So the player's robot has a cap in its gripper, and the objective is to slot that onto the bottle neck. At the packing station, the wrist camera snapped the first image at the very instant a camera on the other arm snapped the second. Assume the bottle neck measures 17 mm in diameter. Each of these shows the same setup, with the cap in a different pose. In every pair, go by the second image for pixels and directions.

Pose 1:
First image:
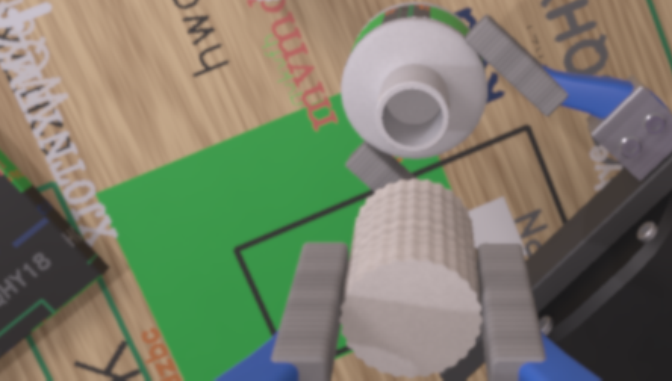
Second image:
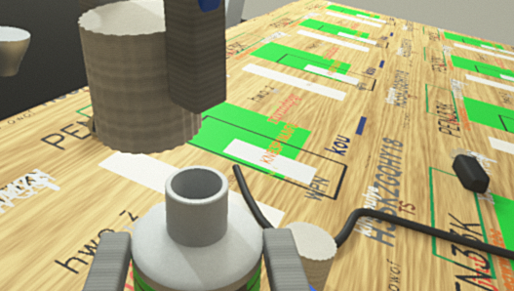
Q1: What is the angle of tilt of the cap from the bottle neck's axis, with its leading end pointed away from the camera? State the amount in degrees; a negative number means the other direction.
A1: 2
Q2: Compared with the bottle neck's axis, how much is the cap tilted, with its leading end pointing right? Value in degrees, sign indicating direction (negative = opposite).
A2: 2
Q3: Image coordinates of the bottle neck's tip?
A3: [196, 183]
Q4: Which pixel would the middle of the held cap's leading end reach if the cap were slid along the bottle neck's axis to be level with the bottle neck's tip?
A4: [154, 210]
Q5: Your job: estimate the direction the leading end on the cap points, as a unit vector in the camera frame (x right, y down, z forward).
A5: [0.03, 0.90, 0.43]

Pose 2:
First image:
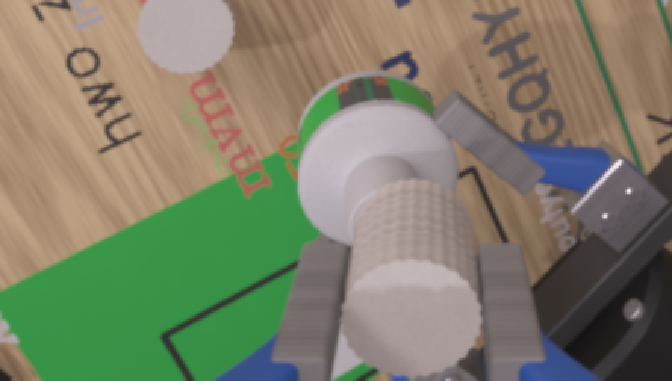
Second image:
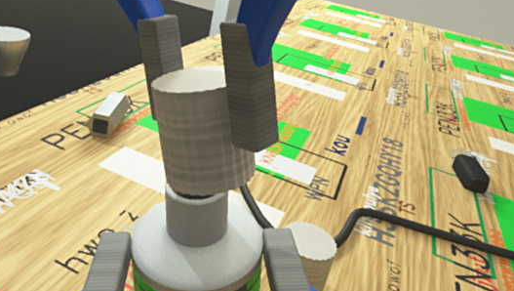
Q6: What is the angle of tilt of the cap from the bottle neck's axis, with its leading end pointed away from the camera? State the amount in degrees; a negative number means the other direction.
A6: -8
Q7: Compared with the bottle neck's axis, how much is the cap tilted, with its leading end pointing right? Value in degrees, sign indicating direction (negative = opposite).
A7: 7
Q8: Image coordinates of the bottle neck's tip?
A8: [196, 183]
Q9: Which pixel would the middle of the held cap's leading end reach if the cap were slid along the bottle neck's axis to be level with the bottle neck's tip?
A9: [210, 188]
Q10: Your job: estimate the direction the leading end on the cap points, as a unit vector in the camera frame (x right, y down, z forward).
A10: [0.11, 0.96, 0.26]

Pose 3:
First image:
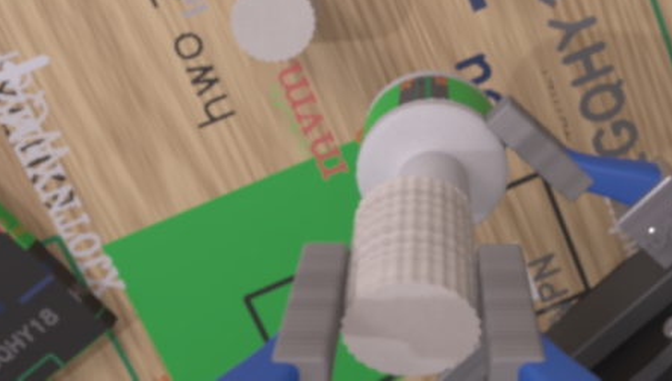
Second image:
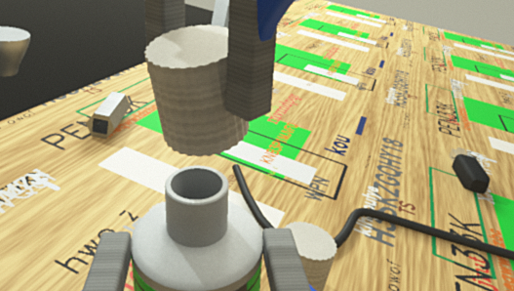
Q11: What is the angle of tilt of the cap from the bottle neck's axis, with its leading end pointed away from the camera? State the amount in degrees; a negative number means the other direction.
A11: 7
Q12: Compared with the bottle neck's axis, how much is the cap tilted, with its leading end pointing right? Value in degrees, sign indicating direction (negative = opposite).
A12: 8
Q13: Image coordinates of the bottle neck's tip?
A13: [196, 183]
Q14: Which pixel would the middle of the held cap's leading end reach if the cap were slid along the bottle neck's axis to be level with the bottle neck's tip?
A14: [206, 166]
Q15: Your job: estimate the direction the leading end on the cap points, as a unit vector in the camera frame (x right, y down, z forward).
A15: [0.13, 0.86, 0.50]

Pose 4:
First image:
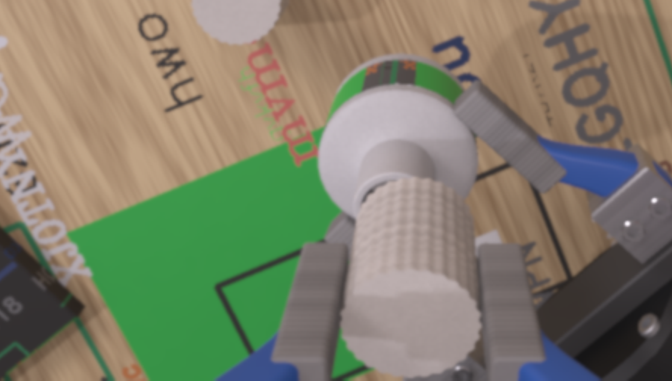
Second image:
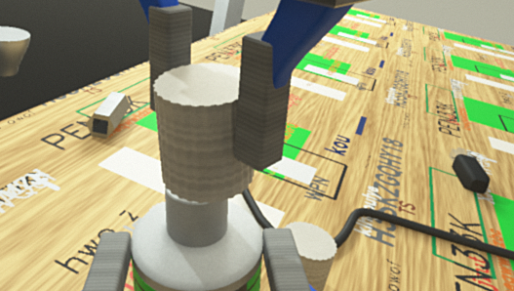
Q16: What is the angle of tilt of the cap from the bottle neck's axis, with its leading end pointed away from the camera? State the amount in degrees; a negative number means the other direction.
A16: 1
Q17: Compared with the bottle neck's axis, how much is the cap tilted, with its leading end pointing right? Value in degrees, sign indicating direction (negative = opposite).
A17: 2
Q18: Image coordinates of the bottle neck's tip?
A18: [196, 183]
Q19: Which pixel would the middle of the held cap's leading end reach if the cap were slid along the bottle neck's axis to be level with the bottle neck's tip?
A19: [207, 191]
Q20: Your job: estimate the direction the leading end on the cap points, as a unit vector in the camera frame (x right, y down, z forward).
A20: [0.03, 0.91, 0.42]

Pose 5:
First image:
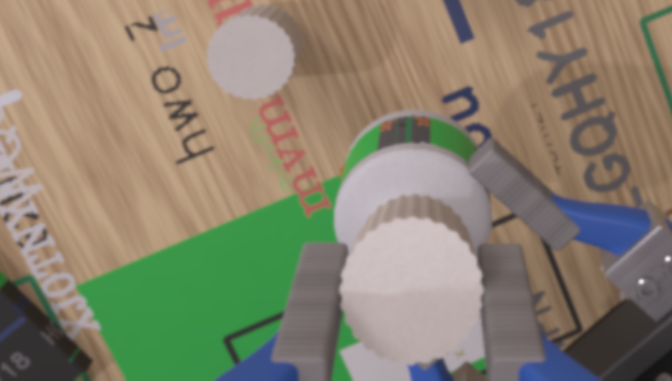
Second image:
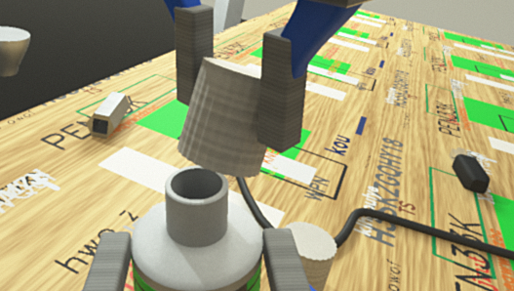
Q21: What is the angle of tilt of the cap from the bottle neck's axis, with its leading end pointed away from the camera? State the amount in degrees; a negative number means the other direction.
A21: -15
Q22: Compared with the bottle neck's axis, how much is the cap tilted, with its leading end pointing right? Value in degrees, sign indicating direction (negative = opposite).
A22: -16
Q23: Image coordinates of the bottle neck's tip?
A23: [196, 183]
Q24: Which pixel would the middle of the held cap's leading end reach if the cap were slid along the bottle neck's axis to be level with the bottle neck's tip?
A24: [218, 173]
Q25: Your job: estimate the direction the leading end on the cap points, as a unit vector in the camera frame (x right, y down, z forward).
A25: [-0.28, 0.95, 0.12]

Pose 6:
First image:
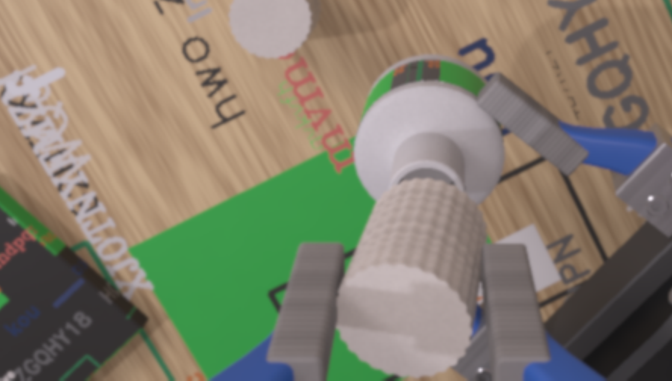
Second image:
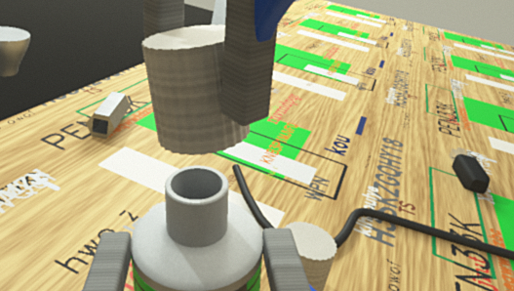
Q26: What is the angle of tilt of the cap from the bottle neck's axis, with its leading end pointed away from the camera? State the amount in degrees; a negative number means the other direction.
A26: -5
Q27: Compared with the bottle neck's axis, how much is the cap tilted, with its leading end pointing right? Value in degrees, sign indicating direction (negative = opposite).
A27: 7
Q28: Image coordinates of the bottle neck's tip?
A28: [196, 183]
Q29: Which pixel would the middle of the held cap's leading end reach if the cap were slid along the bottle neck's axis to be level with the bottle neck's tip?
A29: [204, 182]
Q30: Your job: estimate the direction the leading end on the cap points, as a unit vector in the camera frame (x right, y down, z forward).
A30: [0.12, 0.94, 0.31]
